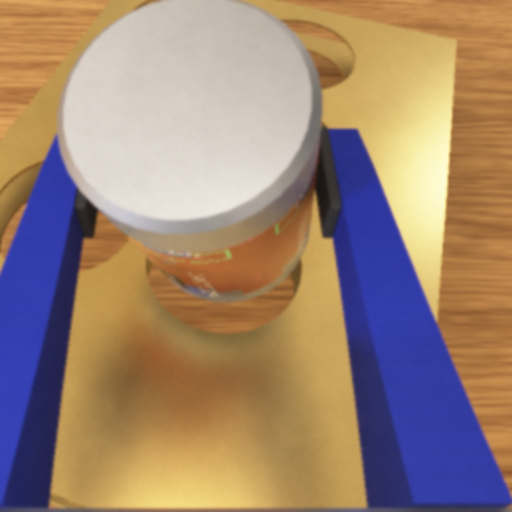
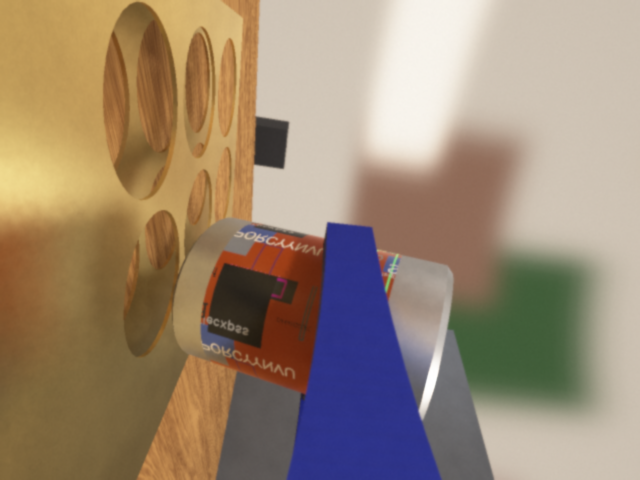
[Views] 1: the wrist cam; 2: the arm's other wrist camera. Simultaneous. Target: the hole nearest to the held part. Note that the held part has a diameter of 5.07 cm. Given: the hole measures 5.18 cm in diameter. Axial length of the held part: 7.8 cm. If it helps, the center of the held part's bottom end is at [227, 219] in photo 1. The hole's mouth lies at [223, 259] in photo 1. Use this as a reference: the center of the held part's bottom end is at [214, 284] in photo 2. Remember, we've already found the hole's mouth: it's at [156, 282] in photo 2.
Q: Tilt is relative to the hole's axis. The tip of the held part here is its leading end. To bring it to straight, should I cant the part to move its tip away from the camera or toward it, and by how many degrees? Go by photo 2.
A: Tip toward the camera, 19°
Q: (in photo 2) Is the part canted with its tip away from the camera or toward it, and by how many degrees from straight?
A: Tip away from the camera, 19°
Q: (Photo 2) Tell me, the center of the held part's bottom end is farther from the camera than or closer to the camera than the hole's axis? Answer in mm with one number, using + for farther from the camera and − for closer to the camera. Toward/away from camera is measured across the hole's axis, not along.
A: 1.0
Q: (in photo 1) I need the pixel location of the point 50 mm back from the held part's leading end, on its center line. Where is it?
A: [205, 157]
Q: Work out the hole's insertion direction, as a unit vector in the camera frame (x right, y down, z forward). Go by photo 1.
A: [-0.04, 0.66, 0.75]
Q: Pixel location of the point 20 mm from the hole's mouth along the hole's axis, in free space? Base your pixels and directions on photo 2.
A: [213, 289]
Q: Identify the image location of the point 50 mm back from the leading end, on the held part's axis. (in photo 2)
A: [346, 321]
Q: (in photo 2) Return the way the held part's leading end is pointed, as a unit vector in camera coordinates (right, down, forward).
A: [-0.94, -0.22, 0.25]
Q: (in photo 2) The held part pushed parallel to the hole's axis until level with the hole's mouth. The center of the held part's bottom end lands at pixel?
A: [158, 278]
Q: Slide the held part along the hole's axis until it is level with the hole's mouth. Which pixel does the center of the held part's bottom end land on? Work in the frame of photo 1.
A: [223, 254]
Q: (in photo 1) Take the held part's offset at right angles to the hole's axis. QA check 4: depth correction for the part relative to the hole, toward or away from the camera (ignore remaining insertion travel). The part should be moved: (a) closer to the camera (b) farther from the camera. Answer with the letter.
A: a
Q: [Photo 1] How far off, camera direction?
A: 1.8 mm too far from the camera.
